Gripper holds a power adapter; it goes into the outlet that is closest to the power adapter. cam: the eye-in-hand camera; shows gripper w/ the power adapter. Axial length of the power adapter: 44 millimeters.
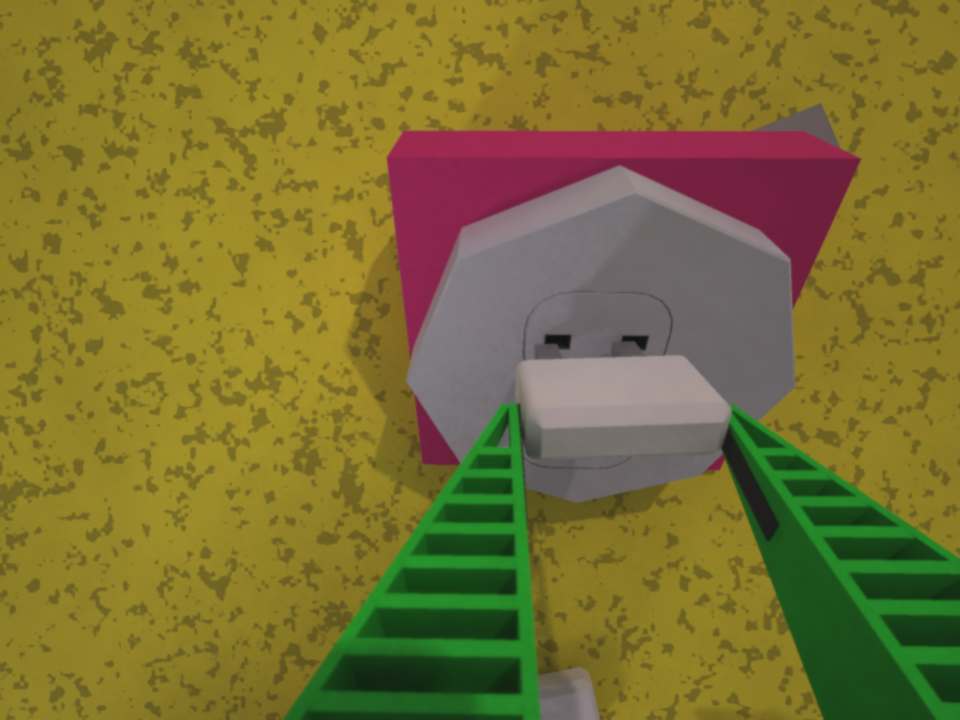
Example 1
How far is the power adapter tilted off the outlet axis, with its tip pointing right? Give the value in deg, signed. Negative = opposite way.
-7
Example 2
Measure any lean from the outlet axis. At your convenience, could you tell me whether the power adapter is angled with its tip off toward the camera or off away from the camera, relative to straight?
Away
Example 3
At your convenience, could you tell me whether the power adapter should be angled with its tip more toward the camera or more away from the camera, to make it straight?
Toward
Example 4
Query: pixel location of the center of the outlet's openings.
(595, 342)
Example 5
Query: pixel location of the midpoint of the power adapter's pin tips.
(583, 348)
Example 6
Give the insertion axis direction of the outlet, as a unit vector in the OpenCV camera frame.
[0.03, -0.61, 0.79]
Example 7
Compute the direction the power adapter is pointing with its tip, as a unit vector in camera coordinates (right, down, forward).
[-0.03, -0.45, 0.89]
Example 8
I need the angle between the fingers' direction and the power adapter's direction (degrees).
12 degrees
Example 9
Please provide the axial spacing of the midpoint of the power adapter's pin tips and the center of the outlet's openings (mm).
2.5 mm
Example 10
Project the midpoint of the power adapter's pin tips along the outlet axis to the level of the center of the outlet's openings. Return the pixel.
(582, 343)
